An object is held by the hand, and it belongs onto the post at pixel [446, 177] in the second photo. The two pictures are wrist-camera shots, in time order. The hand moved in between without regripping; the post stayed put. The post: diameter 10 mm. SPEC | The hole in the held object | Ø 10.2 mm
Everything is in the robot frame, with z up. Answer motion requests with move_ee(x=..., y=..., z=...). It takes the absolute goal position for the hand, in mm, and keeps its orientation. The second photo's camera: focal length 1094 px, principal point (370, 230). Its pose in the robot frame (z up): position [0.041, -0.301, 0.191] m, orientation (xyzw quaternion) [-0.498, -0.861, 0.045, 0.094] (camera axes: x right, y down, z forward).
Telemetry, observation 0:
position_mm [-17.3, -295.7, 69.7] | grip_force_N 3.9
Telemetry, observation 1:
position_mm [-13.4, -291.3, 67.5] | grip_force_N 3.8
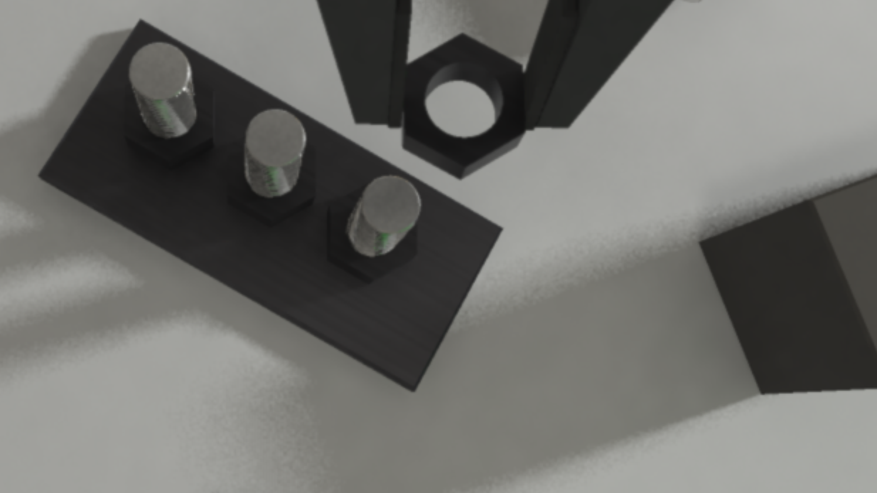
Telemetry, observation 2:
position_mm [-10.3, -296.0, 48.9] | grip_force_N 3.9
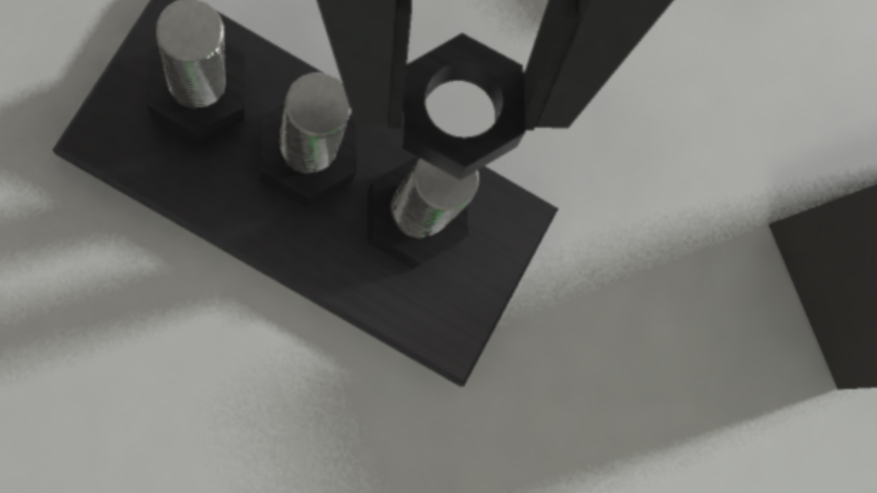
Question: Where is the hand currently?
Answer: [-10.3, -296.0, 48.9]
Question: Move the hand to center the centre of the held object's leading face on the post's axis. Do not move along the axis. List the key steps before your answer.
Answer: Now at [-10.3, -296.0, 48.9]
Move by [6.2, 3.3, 0.0]
x: -10.3 + 6.2 = -4.1
y: -296.0 + 3.3 = -292.7
z: 48.9 + 0.0 = 48.9
Final answer: move_ee(x=-4.1, y=-292.7, z=48.9)
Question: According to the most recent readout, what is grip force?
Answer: 3.9 N
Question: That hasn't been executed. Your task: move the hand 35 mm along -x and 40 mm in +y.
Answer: move_ee(x=-45.3, y=-256.0, z=48.9)
